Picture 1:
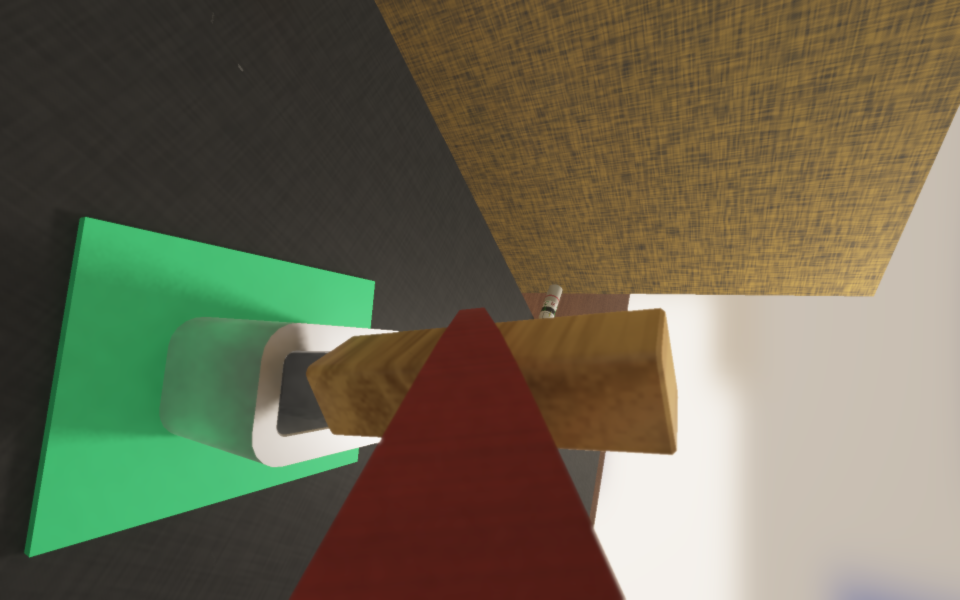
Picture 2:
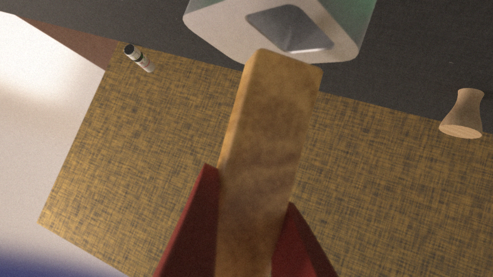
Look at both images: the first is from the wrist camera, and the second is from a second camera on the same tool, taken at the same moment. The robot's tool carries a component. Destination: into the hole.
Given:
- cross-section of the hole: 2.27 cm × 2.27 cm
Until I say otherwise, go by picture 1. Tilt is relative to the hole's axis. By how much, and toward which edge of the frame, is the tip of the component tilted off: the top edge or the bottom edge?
7° toward the bottom edge
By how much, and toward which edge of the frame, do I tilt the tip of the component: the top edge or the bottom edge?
7° toward the top edge
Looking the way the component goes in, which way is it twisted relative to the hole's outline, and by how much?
Counterclockwise, 29°
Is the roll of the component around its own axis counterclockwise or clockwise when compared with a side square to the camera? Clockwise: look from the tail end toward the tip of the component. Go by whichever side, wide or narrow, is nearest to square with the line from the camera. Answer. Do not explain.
Counterclockwise
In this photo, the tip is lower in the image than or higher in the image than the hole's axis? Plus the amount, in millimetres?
Higher, 4 mm
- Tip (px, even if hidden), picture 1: (344, 383)
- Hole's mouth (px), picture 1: (315, 391)
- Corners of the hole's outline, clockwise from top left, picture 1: (286, 352), (348, 353), (341, 425), (276, 436)
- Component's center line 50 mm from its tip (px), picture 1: (499, 380)
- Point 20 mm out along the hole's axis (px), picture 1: (365, 400)
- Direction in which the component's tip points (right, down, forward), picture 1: [-0.88, 0.11, 0.47]
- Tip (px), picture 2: (282, 65)
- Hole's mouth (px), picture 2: (289, 32)
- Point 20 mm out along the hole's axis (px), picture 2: (267, 88)
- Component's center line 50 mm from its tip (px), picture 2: (241, 213)
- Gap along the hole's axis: 10 mm
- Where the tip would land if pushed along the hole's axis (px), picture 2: (292, 38)
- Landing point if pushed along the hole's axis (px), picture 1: (320, 379)
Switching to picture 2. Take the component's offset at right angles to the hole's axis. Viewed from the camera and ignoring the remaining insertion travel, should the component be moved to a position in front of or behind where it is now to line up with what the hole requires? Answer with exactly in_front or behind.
in_front
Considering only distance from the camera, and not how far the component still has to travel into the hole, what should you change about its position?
Move it closer to the camera
